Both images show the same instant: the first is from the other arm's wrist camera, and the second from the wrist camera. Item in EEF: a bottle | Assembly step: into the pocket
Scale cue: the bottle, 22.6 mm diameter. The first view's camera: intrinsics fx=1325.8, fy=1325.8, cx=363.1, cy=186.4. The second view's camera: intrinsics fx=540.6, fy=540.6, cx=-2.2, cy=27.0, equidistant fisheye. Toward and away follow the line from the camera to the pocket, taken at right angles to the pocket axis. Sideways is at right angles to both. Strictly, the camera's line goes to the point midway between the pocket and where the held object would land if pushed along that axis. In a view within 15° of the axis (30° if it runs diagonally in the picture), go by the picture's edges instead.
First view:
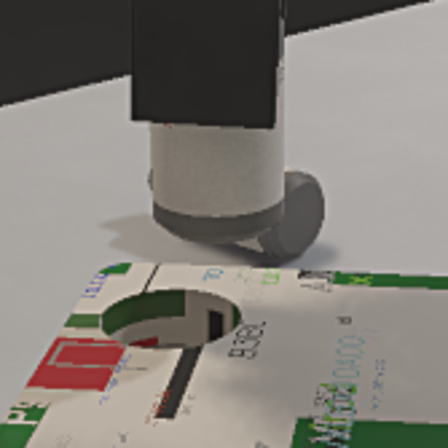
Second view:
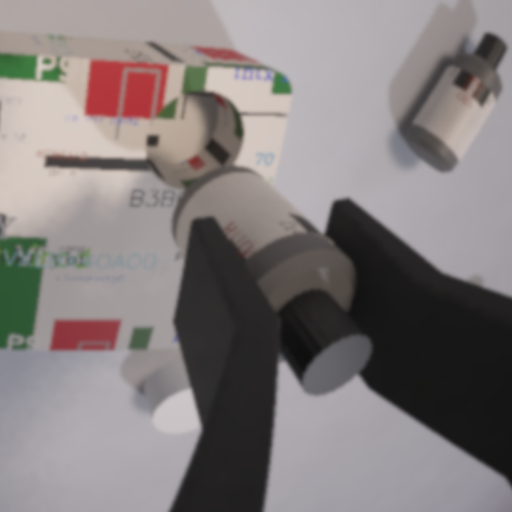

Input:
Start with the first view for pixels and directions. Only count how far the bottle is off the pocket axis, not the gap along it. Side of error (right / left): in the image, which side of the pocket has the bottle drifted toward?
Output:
Right
